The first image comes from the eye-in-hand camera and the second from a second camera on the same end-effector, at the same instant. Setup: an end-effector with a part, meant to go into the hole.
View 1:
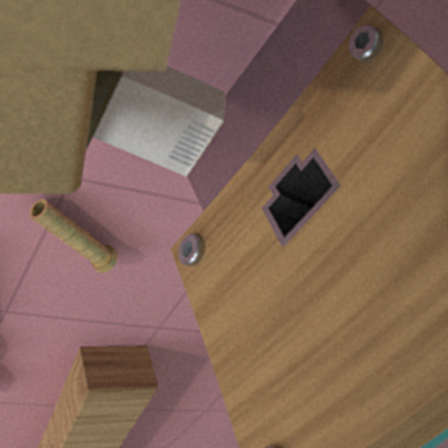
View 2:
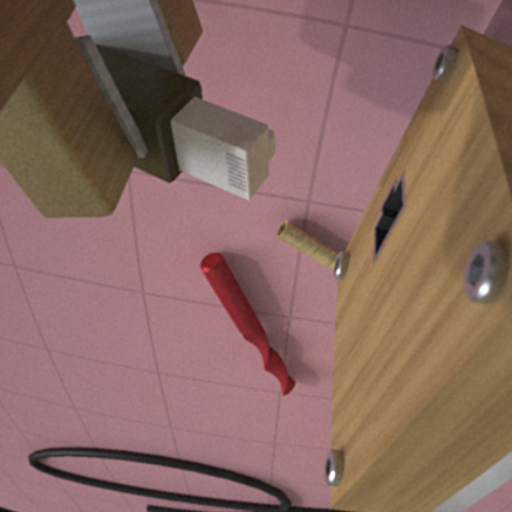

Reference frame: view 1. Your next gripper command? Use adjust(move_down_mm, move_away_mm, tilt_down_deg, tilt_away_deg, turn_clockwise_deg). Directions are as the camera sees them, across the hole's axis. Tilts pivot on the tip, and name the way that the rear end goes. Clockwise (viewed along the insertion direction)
adjust(2.8, 1.4, 0, -23, -13)
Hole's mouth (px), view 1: (299, 197)
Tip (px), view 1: (207, 135)
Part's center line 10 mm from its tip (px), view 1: (142, 107)
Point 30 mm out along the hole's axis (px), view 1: (160, 136)
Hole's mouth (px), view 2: (388, 217)
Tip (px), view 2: (259, 164)
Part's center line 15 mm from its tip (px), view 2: (185, 133)
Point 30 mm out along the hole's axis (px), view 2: (219, 167)
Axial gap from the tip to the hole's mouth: 23.8 mm
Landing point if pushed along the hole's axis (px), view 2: (395, 205)
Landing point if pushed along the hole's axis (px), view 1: (311, 184)
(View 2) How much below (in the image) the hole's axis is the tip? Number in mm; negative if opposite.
-2.4
